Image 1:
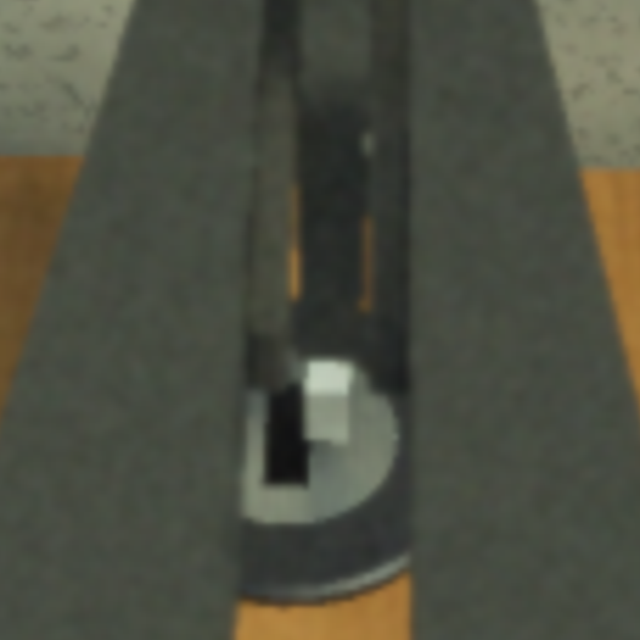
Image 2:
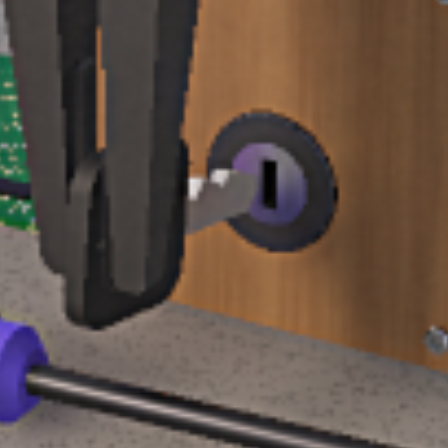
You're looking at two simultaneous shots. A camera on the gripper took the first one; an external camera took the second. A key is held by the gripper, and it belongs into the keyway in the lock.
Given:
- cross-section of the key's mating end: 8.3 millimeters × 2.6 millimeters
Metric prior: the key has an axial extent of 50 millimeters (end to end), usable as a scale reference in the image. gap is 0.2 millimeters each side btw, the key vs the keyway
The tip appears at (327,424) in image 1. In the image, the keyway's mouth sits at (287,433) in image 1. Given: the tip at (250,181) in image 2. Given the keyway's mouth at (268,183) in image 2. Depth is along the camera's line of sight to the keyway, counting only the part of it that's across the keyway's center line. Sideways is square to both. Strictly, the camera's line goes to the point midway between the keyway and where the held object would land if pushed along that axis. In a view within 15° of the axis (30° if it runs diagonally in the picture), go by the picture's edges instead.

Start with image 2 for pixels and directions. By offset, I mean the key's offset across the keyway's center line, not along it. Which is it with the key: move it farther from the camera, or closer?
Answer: Move it closer to the camera, 1.9 mm.
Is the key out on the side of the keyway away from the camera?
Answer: Yes
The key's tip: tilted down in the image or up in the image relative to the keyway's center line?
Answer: Down
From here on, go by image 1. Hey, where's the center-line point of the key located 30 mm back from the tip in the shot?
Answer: (334,121)
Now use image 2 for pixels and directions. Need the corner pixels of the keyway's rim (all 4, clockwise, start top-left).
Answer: (260,157), (276,161), (276,210), (260,206)
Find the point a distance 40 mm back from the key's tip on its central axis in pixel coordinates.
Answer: (113,235)
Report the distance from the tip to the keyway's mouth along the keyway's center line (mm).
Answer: 1.3 mm
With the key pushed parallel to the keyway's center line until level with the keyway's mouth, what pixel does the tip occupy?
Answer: (254,179)
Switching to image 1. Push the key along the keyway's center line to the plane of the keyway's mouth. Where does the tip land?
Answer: (327,437)
